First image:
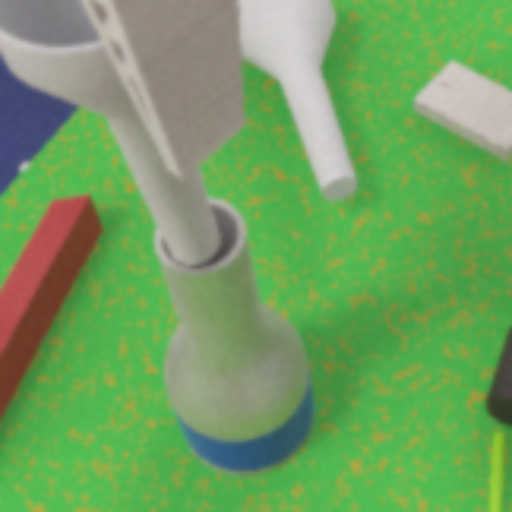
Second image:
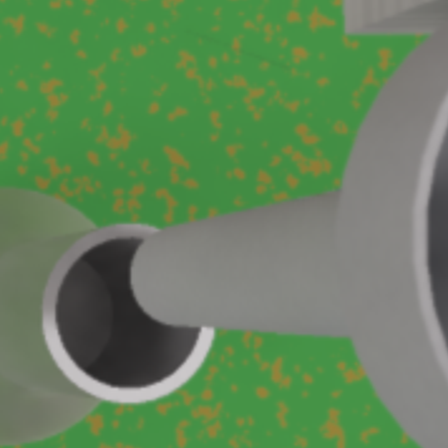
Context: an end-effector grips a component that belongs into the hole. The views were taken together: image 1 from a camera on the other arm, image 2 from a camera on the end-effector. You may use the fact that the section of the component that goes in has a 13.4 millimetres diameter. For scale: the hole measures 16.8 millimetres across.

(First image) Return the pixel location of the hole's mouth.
[199, 235]
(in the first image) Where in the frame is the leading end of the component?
[194, 242]
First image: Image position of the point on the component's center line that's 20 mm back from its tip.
[173, 188]
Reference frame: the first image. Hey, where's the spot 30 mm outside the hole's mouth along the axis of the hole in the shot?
[177, 147]
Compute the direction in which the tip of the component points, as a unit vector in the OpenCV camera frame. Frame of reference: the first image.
[0.09, 0.48, 0.87]
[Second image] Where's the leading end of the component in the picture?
[178, 275]
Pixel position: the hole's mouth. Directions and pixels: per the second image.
[129, 313]
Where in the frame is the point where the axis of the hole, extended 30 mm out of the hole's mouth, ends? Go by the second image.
[225, 310]
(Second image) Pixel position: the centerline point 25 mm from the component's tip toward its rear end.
[280, 268]
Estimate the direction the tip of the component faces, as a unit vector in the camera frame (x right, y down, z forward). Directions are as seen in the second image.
[-0.19, 0.00, 0.98]
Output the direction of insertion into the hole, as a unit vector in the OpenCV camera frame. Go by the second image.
[-0.13, 0.00, 0.99]
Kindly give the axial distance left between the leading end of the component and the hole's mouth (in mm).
5.3
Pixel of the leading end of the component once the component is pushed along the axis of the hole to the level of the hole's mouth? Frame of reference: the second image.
[162, 277]
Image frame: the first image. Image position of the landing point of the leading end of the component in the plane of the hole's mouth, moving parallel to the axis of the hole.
[198, 256]
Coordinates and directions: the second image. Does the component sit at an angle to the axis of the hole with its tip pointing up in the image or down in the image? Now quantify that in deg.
0.3° up
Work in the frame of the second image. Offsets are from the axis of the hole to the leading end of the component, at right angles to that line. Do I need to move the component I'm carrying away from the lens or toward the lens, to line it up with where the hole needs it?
I need to move it toward the lens.
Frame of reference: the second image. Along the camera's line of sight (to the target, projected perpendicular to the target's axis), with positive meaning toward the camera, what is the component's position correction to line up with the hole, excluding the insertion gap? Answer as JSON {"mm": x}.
{"mm": 4.0}
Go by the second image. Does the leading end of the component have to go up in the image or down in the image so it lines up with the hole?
down
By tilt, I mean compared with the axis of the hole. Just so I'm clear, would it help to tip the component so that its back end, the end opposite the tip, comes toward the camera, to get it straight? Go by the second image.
Yes
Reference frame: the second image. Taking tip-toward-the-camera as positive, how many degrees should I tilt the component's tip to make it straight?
-3.6 degrees
